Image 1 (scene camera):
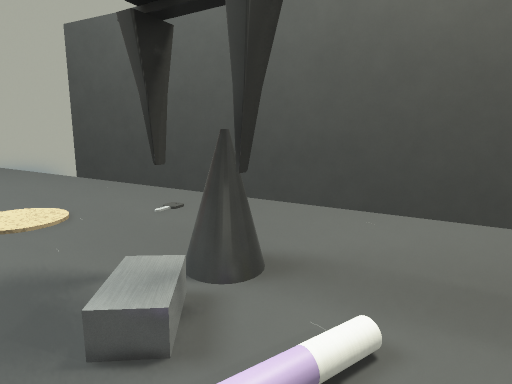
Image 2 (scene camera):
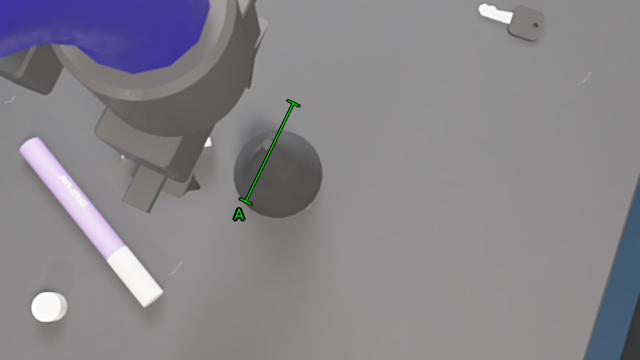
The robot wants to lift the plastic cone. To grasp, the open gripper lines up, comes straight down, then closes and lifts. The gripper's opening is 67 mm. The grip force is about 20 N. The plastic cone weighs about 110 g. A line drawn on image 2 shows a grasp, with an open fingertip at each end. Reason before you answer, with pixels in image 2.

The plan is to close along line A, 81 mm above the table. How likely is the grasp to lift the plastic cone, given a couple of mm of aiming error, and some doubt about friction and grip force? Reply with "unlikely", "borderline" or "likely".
Open fingertips: [245, 201] and [293, 103]
Way in: clear.
The fingers overlap it by 23 mm from their tips.
Width at the pads: 18 mm
Once gripped, the pads press on it about 15° from head-on.
Weight: about 110 g
Center of mass: [275, 166], 1 mm horizontally from the middle of where it's gripped
The pads can hold that.
Answer: likely
